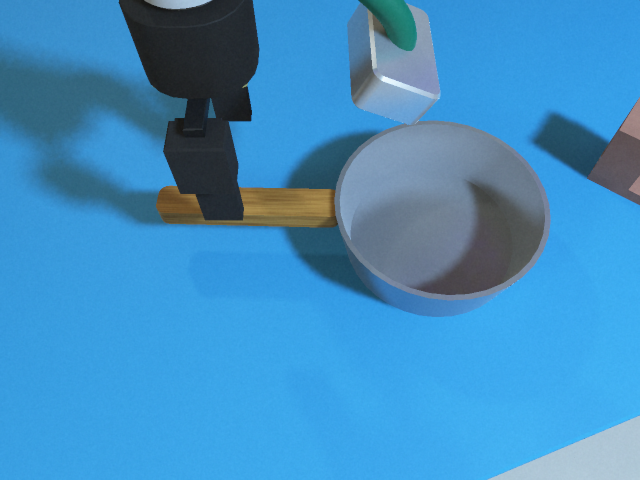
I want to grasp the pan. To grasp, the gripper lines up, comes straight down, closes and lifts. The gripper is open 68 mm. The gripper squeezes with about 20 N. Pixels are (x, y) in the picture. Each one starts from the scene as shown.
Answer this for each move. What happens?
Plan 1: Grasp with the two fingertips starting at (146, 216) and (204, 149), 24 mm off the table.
A finger catches its edge, and pushes it aside.
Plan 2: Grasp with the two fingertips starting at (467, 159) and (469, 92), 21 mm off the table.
A finger hits the pan on the way in.
